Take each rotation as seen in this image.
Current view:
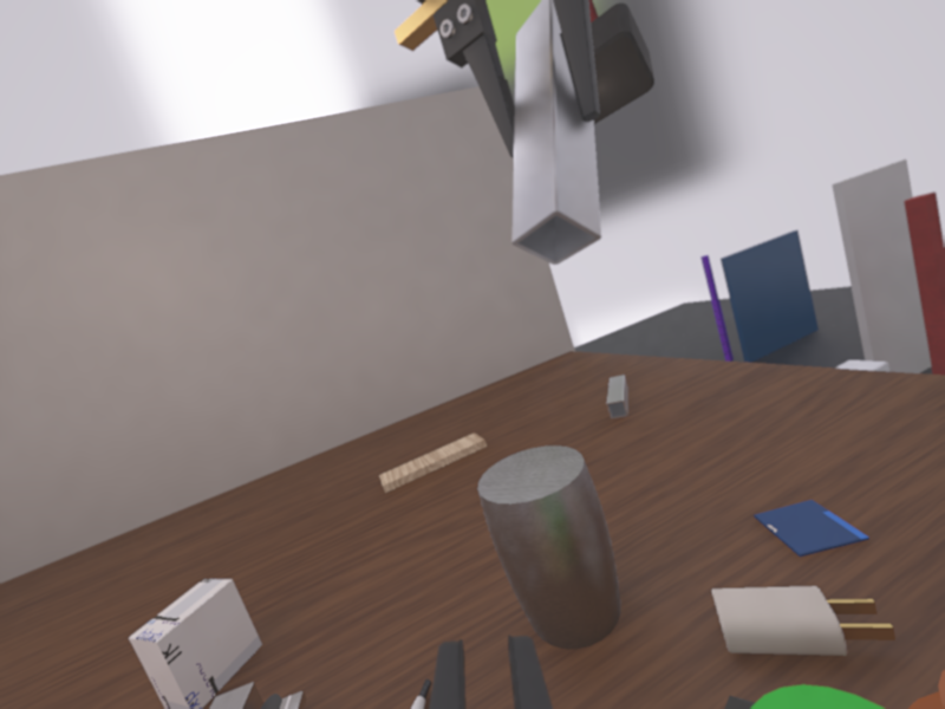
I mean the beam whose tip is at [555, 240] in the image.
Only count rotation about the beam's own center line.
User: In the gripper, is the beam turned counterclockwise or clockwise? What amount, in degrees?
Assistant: 17.6° counterclockwise
